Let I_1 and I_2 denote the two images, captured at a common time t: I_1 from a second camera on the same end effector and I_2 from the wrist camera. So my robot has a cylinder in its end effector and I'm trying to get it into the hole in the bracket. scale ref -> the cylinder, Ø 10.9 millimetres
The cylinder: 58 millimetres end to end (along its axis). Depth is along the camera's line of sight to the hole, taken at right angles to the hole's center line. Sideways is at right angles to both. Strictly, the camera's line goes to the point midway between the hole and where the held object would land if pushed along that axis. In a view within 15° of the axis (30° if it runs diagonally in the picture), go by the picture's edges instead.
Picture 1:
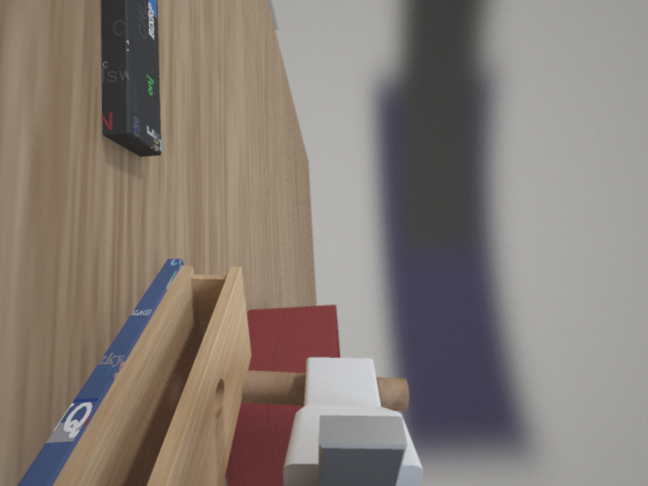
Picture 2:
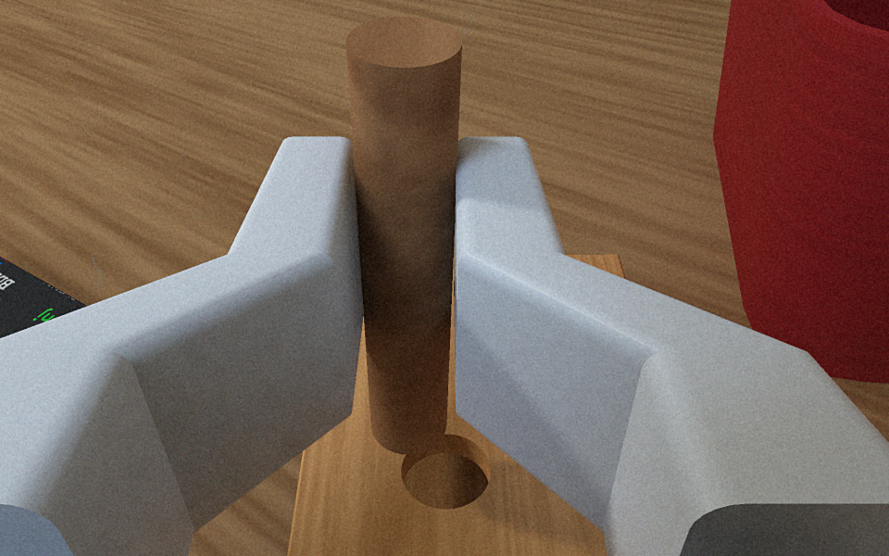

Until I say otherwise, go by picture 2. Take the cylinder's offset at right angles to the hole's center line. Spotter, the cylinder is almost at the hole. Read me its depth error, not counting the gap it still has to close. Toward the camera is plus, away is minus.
-1.3 mm
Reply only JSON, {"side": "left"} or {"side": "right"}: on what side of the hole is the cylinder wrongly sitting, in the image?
{"side": "left"}
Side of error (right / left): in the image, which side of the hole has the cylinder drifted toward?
Left
